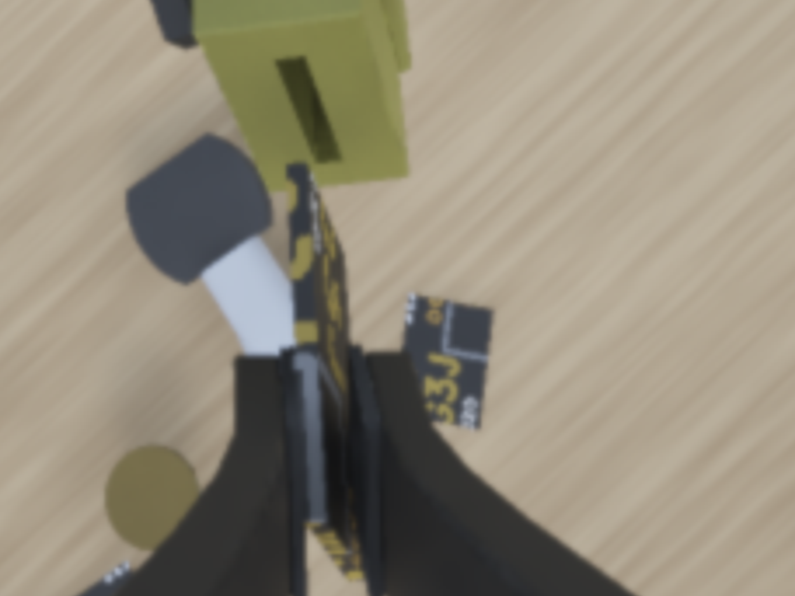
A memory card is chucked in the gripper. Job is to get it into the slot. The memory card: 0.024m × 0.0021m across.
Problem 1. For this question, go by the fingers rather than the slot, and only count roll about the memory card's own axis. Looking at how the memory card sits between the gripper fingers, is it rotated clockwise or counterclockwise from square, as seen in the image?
Counterclockwise

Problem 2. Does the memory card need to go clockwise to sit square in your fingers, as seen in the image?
Yes
